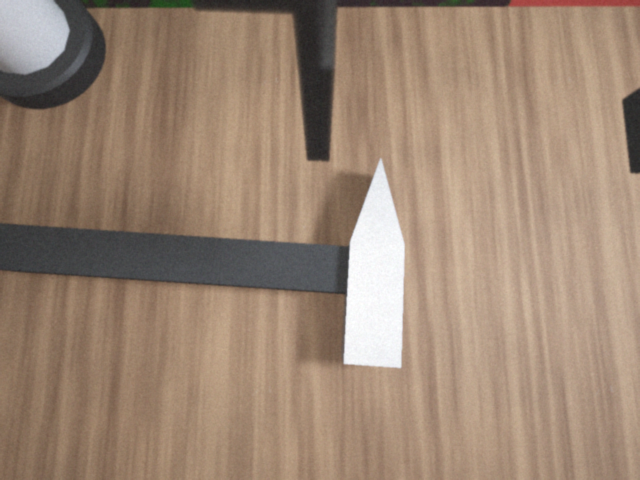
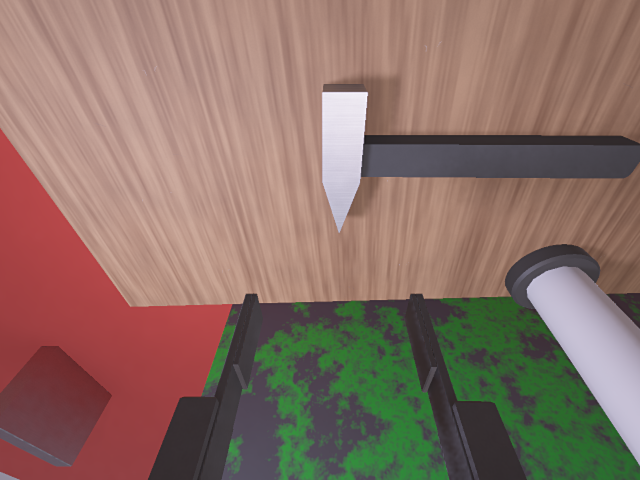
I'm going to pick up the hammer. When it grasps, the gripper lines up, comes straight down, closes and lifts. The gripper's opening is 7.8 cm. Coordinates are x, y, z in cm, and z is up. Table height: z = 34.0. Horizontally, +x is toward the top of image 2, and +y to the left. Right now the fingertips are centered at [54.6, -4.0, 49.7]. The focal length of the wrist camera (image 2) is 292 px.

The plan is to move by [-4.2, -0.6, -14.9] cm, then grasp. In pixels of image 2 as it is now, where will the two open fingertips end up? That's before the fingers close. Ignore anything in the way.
[298, 218] and [375, 217]

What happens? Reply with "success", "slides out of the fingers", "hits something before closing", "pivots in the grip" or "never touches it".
pivots in the grip

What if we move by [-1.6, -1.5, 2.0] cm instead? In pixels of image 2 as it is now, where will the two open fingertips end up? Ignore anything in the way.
[286, 356] and [440, 358]

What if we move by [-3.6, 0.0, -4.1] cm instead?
[277, 293] and [386, 293]
